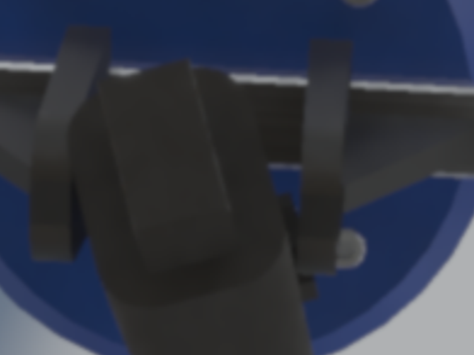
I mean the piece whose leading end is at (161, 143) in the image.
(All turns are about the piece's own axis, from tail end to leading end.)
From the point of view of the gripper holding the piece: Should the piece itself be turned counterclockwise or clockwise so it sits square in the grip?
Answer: counterclockwise

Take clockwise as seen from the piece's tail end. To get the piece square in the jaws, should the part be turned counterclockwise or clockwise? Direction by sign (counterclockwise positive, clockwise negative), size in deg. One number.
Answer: 17.0

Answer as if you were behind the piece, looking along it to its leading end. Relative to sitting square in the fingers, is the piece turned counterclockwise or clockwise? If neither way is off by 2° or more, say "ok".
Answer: clockwise

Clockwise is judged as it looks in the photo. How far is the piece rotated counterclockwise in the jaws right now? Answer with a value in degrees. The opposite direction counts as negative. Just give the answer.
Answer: 17.0
